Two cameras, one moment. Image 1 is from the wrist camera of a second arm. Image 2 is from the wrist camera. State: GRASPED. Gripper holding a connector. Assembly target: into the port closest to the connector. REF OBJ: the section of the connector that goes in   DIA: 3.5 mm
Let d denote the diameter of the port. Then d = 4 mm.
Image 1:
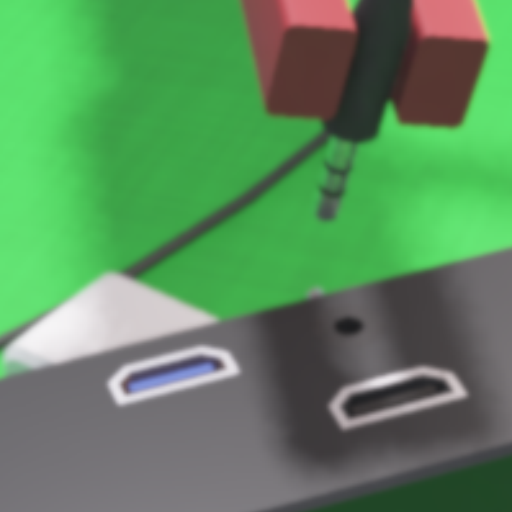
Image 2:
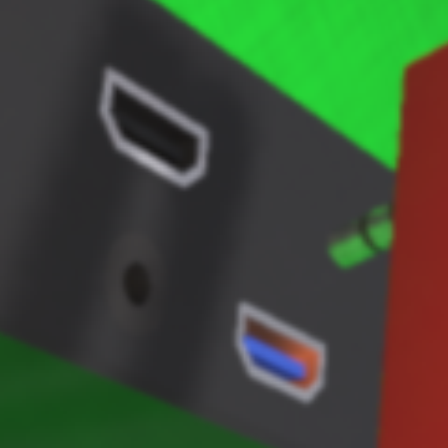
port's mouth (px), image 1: (348, 326)
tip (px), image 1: (323, 215)
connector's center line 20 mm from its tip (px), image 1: (362, 83)
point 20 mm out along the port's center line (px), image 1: (348, 199)
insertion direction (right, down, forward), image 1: [0.09, 0.73, 0.68]
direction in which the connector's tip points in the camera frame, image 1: [-0.15, 0.67, 0.73]
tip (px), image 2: (337, 250)
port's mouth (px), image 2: (136, 284)
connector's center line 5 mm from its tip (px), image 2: (378, 230)
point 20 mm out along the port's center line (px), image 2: (319, 248)
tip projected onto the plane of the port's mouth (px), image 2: (162, 284)
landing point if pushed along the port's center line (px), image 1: (325, 338)
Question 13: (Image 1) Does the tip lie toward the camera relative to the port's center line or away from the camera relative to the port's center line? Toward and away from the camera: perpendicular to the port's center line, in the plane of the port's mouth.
toward
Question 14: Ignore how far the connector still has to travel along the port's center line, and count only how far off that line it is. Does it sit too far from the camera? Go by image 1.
No.
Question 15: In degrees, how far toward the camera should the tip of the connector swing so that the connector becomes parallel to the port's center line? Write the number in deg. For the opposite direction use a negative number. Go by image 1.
4
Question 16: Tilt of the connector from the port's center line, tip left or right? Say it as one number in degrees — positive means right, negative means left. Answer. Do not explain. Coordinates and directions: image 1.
-14
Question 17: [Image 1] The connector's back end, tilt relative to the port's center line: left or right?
right
